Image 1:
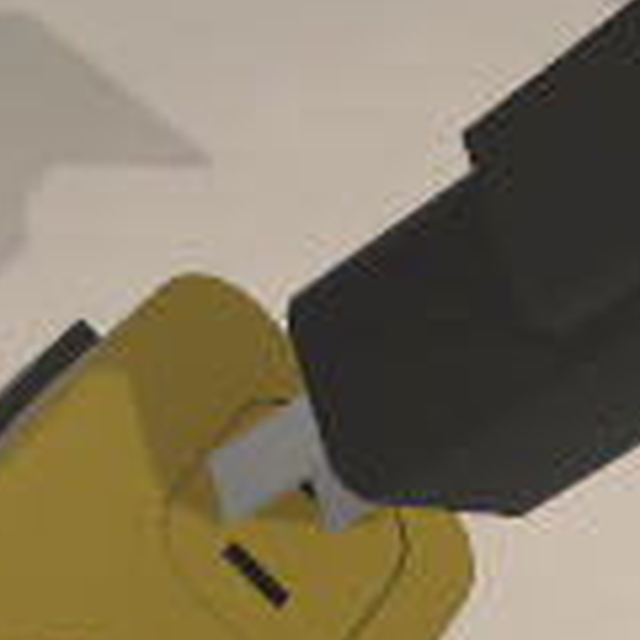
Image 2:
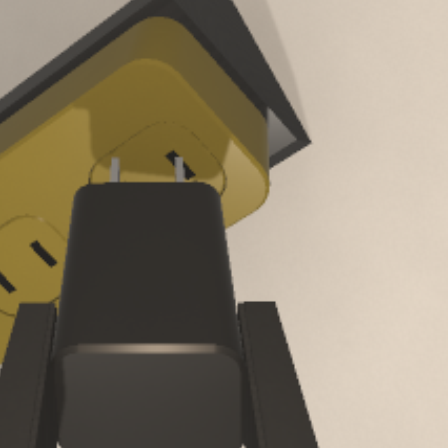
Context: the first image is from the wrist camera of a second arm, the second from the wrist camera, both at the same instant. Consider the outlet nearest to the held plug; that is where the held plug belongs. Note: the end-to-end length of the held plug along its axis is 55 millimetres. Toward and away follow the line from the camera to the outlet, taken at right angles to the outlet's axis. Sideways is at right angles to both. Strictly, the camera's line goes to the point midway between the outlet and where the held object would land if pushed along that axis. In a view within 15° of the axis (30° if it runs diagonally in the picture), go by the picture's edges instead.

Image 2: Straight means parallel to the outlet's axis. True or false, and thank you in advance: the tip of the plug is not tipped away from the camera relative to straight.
False
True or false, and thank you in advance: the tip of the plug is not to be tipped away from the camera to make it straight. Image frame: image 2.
True
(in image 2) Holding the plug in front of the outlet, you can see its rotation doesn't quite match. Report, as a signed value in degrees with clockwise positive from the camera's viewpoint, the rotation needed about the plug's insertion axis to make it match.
-39 degrees
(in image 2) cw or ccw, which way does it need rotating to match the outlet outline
ccw
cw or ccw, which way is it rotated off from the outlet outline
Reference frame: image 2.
cw
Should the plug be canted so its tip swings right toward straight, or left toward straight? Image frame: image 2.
Right
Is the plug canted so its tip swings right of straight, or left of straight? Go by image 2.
Left
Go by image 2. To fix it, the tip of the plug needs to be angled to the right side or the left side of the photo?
It needs to be angled to the right side.
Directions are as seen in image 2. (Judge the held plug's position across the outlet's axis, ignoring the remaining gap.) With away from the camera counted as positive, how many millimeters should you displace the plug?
2.7 mm
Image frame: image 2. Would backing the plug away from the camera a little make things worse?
No
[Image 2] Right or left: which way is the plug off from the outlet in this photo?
It's off to the left.
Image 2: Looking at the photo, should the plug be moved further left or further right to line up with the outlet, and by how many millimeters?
Further right, 2.2 mm
